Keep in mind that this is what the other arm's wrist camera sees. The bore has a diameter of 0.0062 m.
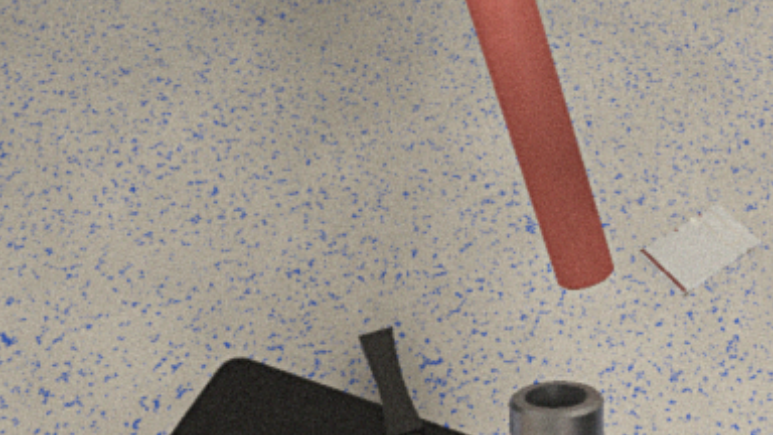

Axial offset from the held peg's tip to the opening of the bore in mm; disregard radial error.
10.3 mm
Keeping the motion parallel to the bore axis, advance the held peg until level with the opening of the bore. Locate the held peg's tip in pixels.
[588, 376]
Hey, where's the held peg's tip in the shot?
[586, 277]
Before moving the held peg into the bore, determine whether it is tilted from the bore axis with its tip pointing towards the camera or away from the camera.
Away
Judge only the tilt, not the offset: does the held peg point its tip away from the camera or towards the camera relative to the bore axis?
Away
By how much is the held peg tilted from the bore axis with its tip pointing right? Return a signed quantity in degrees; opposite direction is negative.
15
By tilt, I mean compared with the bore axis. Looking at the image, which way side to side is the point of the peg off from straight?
Right
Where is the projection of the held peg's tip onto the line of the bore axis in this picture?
[553, 291]
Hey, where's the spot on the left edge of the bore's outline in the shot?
[523, 396]
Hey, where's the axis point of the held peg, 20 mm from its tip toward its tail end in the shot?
[526, 81]
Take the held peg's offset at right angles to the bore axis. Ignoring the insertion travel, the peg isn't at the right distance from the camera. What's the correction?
Bring it closer to the camera.
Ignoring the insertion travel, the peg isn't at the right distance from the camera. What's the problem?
It's too far from the camera.
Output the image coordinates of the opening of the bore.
[556, 396]
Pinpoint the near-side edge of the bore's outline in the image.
[555, 408]
